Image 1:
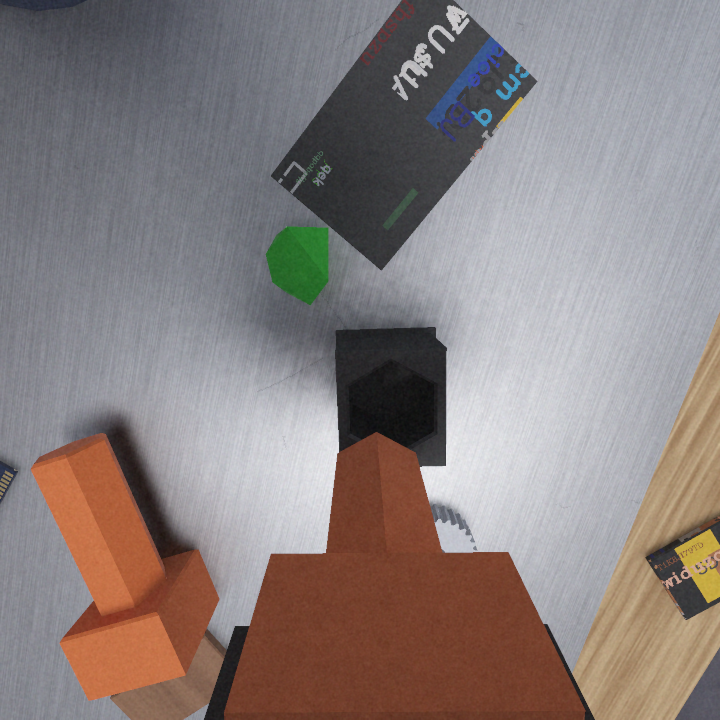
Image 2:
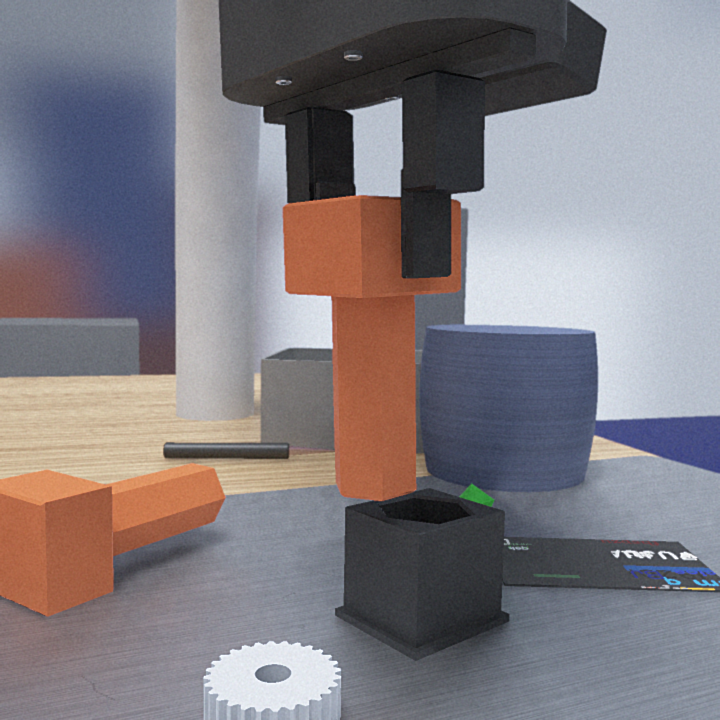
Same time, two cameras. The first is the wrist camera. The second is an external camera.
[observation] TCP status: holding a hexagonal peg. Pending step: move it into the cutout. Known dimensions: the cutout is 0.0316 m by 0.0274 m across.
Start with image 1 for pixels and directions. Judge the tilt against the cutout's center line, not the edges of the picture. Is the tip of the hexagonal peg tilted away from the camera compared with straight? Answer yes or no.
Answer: no
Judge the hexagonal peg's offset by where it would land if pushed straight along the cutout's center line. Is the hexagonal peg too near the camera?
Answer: No
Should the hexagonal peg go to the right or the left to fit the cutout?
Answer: It should go to the right.
